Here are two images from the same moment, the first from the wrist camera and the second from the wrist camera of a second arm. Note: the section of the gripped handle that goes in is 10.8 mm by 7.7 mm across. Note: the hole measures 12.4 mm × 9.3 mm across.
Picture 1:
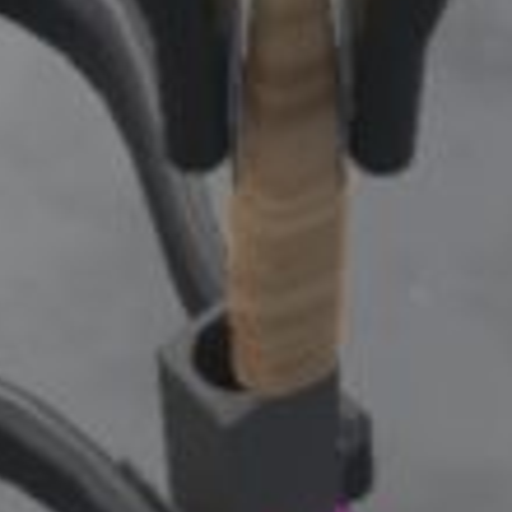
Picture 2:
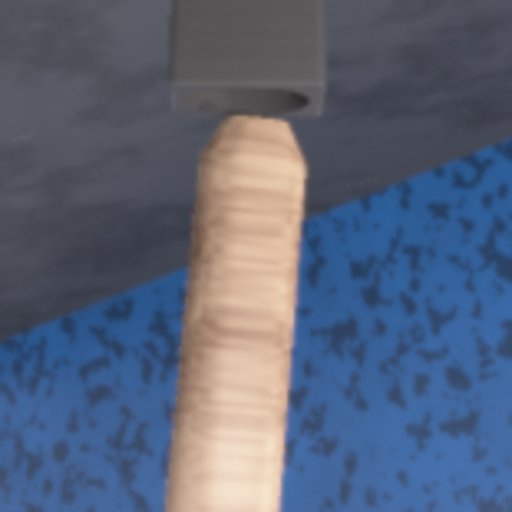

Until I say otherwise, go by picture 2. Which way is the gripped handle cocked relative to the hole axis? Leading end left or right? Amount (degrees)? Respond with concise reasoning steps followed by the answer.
Leading end at [256, 120]
30 mm back along its center line: [228, 436]
If it were straight, that would be at [257, 437]
The difference has a component of 29.1 px left
At about 10.58 px/mm, that's 29.1 / 10.58 = 2.8 mm
Its back end leans asin(2.8 / 30) = 5° that way, so its leading end points right
So: right, 5 degrees

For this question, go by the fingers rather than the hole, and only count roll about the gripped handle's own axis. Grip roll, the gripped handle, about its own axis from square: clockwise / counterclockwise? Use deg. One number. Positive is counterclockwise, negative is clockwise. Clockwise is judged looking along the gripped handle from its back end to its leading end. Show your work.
Across its leading end, its midline runs from [225, 116] to [286, 124]
Square in the fingers, that would run from [232, 115] to [280, 125]
So it's rolled about 26° counterclockwise
So: 26

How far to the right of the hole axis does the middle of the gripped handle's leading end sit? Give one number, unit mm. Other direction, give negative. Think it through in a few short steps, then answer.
Leading end at [256, 120], hole at [247, 101]
Gap along the axis ≈ 0.6 mm
Pushed straight in, it lands at [256, 115]
Its miss has a component of 8.6 px right
Scale that way ≈ 9.94 px/mm
Offset = 8.6 / 9.94 = 0.9 mm
So: 0.9

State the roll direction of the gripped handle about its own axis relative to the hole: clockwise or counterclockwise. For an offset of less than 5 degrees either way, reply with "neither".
clockwise

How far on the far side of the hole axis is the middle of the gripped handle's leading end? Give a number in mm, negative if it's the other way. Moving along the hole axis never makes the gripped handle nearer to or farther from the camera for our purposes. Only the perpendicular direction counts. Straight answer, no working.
5.0

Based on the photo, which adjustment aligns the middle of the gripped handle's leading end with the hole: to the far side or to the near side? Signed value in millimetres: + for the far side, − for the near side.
-5.0

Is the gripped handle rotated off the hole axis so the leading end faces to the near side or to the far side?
near side

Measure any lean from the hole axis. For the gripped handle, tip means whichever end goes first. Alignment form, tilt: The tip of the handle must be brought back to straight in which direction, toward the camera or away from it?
The tip must be brought back 7° away from the camera.
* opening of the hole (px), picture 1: [248, 344]
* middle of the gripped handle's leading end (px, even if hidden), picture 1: [286, 369]
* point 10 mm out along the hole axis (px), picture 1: [246, 287]
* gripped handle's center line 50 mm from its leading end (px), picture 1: [289, 115]
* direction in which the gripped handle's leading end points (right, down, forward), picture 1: [-0.01, 0.53, 0.85]
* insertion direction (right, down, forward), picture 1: [0.00, 0.65, 0.76]
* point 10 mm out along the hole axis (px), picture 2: [247, 203]
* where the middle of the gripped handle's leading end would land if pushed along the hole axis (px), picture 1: [287, 372]
